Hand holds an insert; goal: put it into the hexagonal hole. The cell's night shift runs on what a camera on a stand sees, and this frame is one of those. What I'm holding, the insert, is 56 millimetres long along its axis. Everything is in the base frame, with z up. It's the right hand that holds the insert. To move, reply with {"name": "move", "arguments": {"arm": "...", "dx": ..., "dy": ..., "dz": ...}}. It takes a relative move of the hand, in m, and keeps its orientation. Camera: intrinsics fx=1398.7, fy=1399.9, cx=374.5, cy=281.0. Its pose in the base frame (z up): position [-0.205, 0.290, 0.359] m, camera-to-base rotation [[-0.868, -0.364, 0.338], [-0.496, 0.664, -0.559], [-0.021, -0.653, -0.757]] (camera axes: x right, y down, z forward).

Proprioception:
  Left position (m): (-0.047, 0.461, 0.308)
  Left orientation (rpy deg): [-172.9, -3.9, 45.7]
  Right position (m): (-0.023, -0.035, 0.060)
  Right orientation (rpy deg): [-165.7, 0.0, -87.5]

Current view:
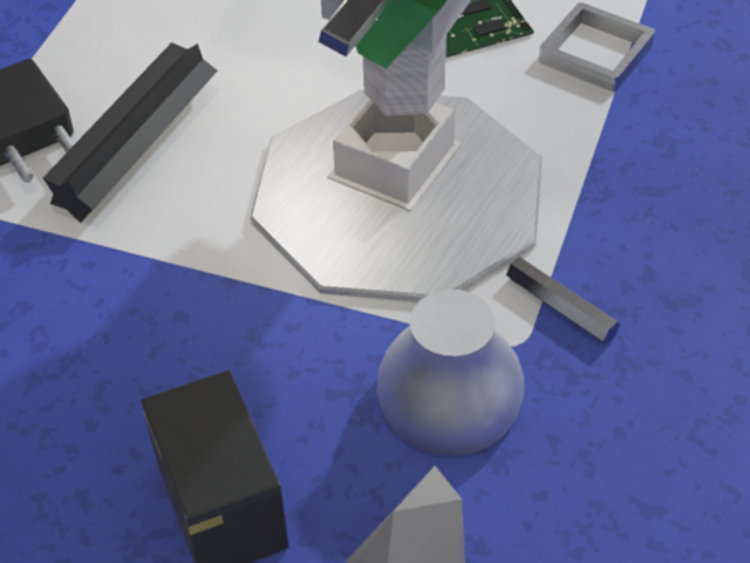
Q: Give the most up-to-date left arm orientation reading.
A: [-172.9, -3.9, 45.7]

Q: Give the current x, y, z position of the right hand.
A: (-0.023, -0.035, 0.060)
